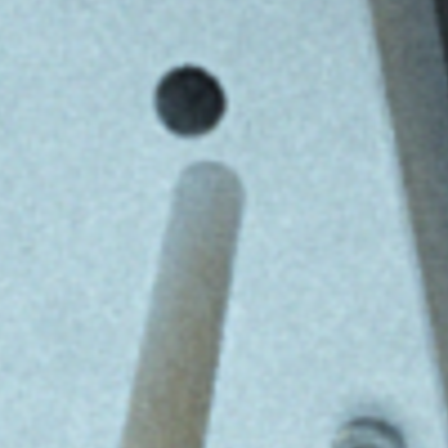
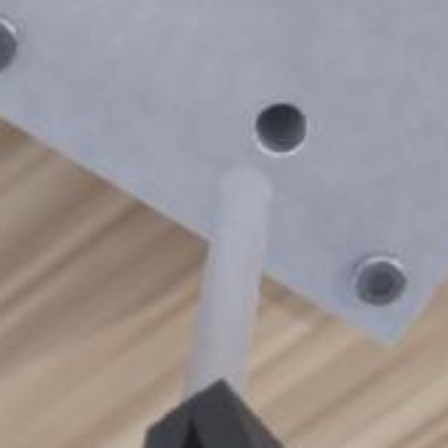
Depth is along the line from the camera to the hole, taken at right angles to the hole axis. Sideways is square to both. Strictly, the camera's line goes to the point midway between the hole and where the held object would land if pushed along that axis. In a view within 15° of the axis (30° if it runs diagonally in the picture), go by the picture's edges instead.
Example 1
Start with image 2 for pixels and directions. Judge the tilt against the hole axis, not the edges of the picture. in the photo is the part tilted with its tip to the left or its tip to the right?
right
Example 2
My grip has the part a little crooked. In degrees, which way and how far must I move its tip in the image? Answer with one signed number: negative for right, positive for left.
8°
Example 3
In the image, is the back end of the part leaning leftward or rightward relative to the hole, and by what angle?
Leftward, 8°
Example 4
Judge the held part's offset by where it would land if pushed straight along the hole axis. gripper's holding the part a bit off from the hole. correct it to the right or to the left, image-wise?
to the right
